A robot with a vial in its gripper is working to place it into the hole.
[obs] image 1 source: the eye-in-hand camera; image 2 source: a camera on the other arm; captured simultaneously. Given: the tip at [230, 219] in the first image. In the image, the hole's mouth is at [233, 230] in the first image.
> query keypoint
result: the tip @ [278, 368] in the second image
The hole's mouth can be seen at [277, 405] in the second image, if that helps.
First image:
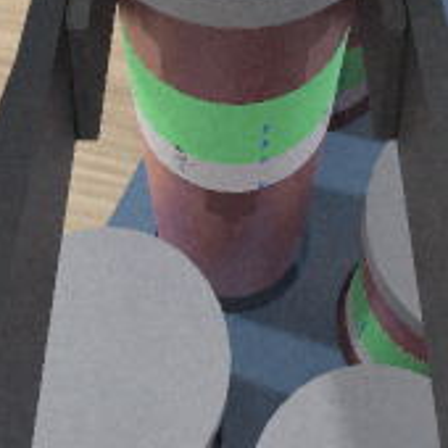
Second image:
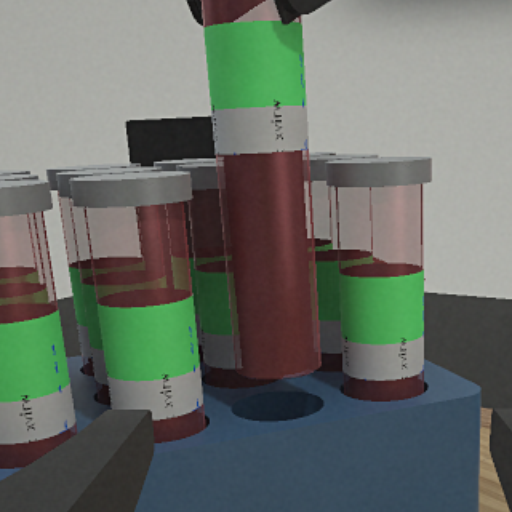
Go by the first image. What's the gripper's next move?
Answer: Shift the vial 1.1 mm up in the image. Then guide it straight in.
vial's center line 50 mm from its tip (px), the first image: [232, 132]
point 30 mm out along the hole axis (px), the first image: [233, 186]
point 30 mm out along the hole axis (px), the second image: [271, 315]
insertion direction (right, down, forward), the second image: [0.04, 0.94, 0.34]
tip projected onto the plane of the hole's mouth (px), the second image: [281, 404]
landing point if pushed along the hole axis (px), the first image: [230, 236]
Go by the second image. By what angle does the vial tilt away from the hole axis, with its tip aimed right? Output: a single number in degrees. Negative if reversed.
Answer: 0
